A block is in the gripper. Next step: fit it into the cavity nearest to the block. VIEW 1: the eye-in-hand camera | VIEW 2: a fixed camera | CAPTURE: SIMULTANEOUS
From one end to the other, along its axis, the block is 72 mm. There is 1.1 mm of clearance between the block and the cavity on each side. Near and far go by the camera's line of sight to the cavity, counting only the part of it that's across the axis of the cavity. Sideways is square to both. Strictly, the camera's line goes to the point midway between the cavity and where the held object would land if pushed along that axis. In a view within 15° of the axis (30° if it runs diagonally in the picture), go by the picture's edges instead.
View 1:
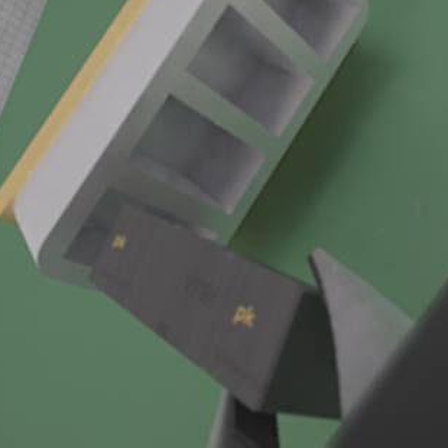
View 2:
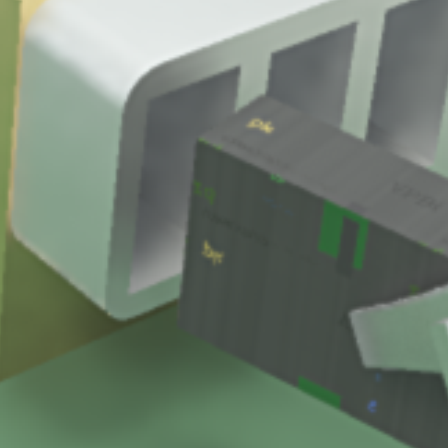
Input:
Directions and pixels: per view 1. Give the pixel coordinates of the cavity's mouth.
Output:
(147, 244)

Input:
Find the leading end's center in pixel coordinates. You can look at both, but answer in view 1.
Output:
(165, 261)

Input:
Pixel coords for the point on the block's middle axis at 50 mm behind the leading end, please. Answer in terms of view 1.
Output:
(273, 323)

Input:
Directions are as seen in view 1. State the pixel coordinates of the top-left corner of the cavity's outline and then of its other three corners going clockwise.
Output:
(108, 185), (217, 234), (179, 294), (61, 258)

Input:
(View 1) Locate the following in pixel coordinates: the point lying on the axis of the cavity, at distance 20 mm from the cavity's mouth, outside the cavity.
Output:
(173, 277)

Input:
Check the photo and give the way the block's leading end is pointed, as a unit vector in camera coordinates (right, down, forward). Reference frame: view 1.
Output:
[-0.67, -0.08, 0.74]

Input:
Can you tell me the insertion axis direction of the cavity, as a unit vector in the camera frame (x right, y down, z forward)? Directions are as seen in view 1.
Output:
[-0.57, -0.29, 0.77]

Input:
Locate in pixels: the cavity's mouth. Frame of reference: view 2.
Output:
(184, 181)

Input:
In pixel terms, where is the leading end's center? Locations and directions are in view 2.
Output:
(216, 210)

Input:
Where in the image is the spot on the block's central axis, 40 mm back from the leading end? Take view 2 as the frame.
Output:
(371, 285)

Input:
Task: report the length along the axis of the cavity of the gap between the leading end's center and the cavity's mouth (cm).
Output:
1.1 cm

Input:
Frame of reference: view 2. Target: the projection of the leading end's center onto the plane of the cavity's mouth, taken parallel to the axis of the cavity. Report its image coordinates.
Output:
(185, 187)

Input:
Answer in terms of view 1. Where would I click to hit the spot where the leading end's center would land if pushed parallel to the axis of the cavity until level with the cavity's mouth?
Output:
(152, 244)

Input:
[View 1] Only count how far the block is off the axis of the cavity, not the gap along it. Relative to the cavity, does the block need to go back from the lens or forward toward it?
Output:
Forward toward the lens, 1 mm.

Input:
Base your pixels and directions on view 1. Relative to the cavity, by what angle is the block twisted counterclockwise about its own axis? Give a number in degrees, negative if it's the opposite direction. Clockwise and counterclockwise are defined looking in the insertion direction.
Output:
0.0

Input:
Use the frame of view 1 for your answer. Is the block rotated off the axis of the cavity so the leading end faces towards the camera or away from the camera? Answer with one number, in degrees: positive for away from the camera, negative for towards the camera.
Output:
5.8

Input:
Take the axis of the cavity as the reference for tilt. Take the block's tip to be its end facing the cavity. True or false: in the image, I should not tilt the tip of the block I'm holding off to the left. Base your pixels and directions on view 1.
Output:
True
